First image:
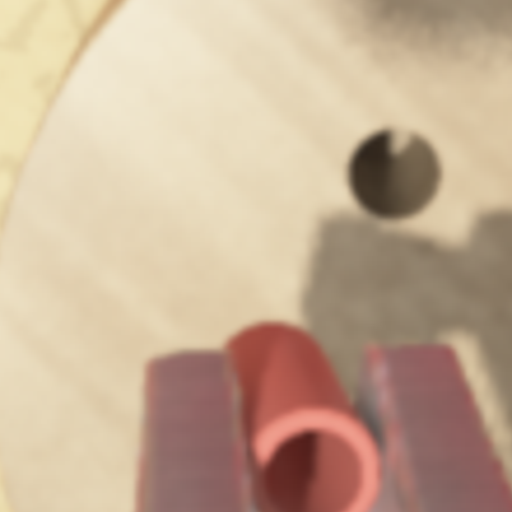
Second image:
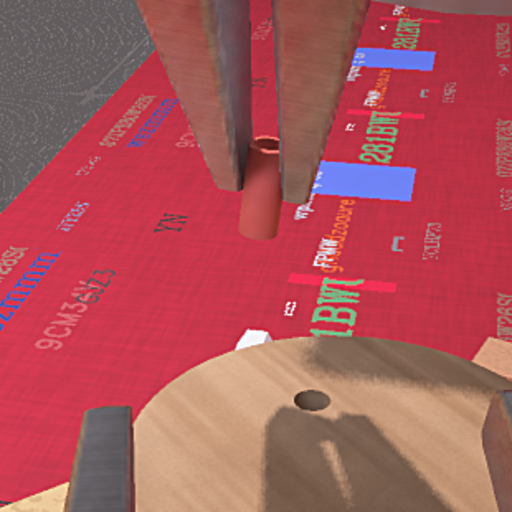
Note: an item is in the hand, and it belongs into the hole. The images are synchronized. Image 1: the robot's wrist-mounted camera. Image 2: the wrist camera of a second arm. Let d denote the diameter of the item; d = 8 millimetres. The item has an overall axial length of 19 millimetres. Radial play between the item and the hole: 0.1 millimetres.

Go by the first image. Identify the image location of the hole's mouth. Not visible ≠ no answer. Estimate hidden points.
[394, 174]
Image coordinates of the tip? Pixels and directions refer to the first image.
[270, 378]
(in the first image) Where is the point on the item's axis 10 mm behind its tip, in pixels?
[291, 426]
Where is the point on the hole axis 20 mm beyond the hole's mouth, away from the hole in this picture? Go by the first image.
[413, 225]
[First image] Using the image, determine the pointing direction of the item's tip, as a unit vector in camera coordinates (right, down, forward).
[-0.08, -0.15, 0.99]
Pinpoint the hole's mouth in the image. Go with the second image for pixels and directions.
[312, 400]
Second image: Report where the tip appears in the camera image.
[258, 230]
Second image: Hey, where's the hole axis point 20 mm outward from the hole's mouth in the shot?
[314, 322]
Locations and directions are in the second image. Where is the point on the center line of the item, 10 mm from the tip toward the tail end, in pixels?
[263, 186]
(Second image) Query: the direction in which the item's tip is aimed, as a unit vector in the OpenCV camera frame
[-0.11, 0.88, 0.47]
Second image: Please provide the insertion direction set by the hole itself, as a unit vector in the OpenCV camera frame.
[0.00, 0.90, 0.44]
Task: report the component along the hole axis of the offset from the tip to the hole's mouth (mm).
42.9
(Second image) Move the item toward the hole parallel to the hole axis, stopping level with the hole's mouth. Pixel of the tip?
[256, 407]
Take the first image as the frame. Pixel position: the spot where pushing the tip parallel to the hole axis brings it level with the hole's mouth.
[261, 234]
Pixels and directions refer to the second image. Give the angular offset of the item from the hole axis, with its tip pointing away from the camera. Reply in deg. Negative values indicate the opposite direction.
+2
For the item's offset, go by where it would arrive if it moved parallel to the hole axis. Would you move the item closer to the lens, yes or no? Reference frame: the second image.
No
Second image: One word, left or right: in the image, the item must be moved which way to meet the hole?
right
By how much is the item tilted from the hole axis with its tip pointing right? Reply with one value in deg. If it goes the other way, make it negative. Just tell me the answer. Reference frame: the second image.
-6
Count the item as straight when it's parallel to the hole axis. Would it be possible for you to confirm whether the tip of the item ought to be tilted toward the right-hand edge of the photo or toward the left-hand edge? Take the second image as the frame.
It ought to be tilted toward the right-hand edge.
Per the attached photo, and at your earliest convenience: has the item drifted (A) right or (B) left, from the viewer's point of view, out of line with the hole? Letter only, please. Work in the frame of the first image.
B
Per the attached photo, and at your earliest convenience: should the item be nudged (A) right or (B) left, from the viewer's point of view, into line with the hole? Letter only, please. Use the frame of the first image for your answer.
A
